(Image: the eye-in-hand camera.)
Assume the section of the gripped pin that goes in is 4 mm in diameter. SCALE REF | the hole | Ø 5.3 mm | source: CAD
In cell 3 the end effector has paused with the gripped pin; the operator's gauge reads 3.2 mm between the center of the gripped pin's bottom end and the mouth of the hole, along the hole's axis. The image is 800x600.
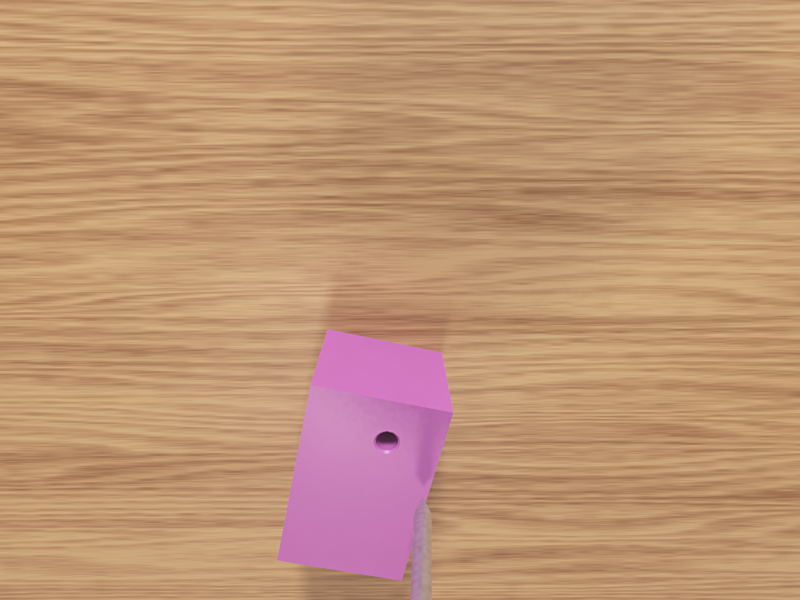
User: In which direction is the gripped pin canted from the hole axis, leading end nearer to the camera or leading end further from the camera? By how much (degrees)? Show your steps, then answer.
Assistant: If it were straight, the gripped pin would be seen about 42° from end-on
It's seen about 35° from end-on
Its rear end leans 42 - 35 = 7° nearer to the camera, so its leading end points further from the camera
Answer: further, 7 deg
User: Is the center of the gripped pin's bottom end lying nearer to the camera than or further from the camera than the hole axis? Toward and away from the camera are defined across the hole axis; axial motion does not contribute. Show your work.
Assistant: Leading end at (422, 499), hole at (386, 442)
Gap along the axis ≈ 3.2 mm
Pushed straight in, it lands at (422, 490)
Its miss has a component of 48.5 px further from the camera
Scale that way ≈ 3.39 px/mm
Offset = 48.5 / 3.39 = 14.3 mm
Answer: further
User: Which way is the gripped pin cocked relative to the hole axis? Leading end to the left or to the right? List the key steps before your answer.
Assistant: Leading end at (422, 499)
20 mm back along its center line: (421, 560)
If it were straight, that would be at (427, 569)
The difference has a component of 6.0 px to the left
At about 4.9 px/mm, that's 6.0 / 4.9 = 1.2 mm
Its rear end leans asin(1.2 / 20) = 3° that way, so its leading end points to the right
Answer: right
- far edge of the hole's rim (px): (387, 451)
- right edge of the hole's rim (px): (398, 442)
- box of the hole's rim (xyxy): [375, 432, 398, 451]
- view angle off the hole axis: 36 deg
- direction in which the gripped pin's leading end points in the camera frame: [0.06, -0.24, 0.97]
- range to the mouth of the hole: 12.6 cm
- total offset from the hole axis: 16.5 mm
